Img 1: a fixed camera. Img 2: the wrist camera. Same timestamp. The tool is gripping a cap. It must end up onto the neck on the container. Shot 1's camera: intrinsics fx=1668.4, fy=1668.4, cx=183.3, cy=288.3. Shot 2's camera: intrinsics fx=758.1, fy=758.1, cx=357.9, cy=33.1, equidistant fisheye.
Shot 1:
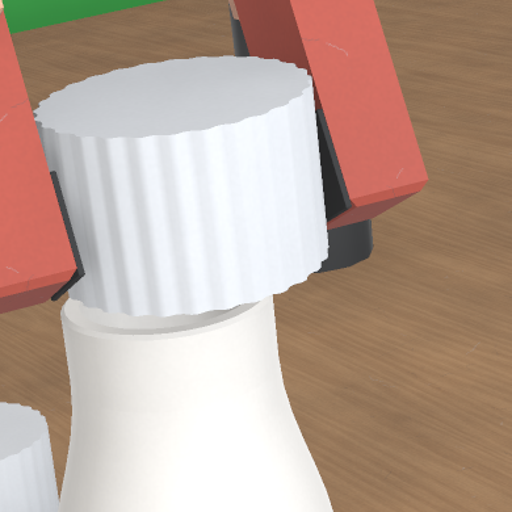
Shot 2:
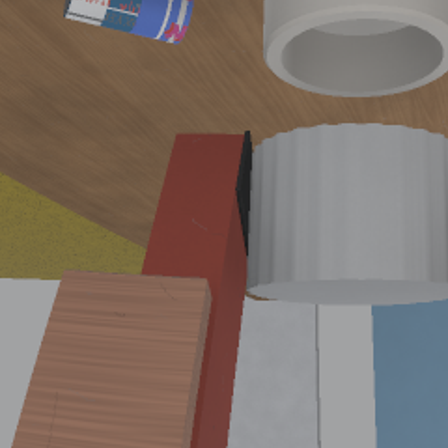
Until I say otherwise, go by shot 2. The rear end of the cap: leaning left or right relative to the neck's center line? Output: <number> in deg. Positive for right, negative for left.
-2
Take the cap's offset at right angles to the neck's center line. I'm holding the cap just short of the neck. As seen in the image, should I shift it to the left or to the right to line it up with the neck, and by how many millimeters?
To the right, 1.4 mm
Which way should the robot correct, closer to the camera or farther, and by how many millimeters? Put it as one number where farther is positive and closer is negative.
-20.0 mm
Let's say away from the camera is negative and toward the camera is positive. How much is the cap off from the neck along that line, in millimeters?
-20.0 mm
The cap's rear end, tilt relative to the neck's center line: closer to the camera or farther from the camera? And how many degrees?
Farther, 2 deg
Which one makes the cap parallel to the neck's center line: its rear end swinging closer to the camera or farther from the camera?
Closer
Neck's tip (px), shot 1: (165, 296)
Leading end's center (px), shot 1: (194, 261)
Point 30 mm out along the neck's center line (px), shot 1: (144, 124)
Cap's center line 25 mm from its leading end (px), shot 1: (173, 107)
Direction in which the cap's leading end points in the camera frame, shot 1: [0.13, 0.92, 0.37]
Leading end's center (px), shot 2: (358, 158)
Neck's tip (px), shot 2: (362, 58)
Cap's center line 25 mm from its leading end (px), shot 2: (358, 283)
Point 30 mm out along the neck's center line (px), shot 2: (367, 220)
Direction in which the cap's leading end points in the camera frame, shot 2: [0.00, -0.89, 0.45]
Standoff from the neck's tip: 12.1 mm
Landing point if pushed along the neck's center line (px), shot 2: (356, 102)
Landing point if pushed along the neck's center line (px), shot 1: (202, 333)
